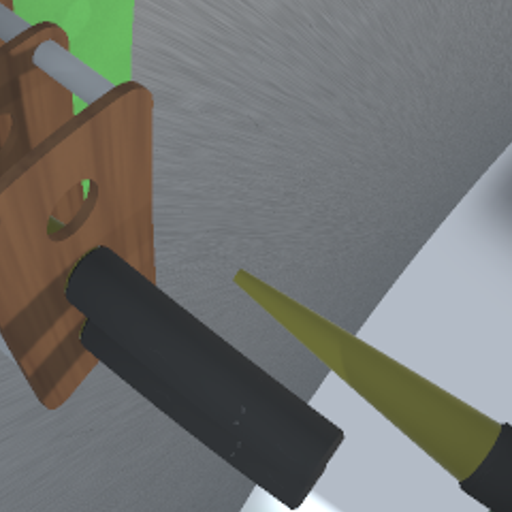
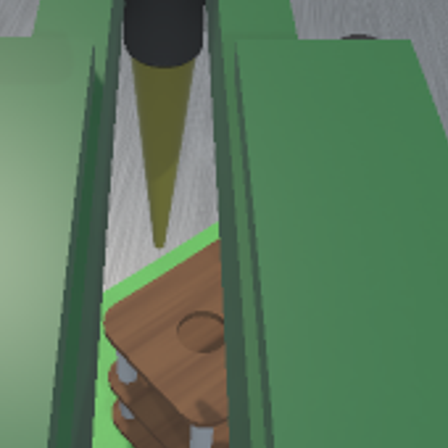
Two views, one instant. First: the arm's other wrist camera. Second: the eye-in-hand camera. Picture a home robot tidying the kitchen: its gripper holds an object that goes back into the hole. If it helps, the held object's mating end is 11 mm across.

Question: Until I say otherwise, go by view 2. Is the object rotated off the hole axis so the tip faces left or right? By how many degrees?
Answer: 0.5 degrees left
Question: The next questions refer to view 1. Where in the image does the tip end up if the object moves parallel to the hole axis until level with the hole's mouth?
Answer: (89, 158)
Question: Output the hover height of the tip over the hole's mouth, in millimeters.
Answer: 34.9
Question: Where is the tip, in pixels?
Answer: (237, 274)
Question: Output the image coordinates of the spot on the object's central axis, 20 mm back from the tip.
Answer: (340, 351)
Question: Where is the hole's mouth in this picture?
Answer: (72, 210)
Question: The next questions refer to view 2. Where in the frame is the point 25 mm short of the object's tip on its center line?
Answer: (161, 149)
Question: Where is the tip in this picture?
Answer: (159, 244)
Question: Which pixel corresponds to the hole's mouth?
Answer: (202, 331)
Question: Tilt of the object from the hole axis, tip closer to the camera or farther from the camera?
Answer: closer
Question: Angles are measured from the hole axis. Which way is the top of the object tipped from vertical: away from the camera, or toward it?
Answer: away
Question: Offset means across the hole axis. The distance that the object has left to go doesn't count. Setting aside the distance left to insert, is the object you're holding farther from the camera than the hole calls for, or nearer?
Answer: Nearer
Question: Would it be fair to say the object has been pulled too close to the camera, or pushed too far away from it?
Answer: pulled
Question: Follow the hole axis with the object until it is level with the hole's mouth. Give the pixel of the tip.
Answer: (158, 338)
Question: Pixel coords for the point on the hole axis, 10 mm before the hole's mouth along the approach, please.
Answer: (204, 307)
